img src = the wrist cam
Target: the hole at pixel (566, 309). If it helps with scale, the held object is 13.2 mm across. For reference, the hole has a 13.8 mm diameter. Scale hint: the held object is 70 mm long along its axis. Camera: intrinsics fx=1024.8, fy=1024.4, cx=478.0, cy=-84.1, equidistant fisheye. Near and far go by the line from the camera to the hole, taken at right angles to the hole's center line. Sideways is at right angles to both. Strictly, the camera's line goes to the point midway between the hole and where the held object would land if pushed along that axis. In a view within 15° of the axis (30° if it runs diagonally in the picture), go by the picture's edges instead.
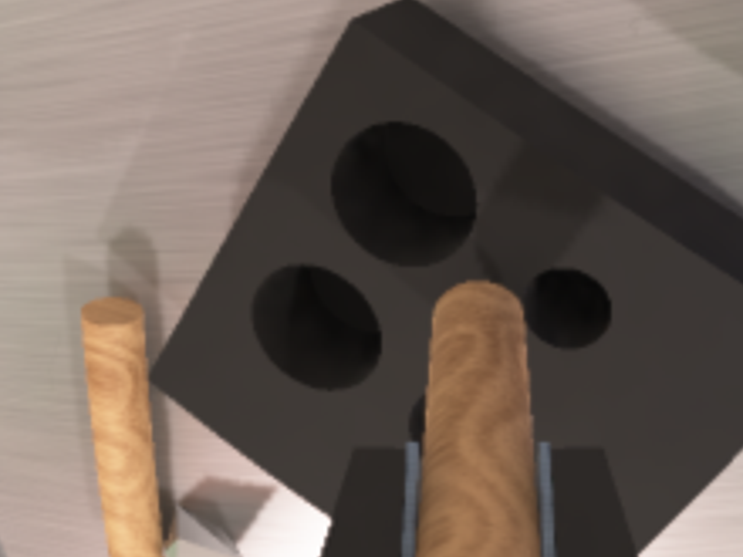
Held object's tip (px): (478,319)
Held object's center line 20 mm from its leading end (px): (478,401)
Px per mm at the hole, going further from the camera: 5.9
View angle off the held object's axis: 33 deg
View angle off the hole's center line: 28 deg
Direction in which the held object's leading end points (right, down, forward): [0.00, -0.19, 0.98]
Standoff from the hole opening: 6.4 mm
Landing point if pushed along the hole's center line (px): (490,301)
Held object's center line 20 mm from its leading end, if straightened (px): (435,384)
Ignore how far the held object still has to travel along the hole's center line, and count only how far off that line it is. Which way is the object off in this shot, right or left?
It's off to the left.
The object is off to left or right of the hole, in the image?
Left
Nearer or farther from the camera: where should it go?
nearer
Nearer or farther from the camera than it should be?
farther
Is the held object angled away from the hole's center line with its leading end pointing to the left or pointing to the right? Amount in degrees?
Left, 17 deg
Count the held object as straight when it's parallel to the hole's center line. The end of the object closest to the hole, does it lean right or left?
It leans left.
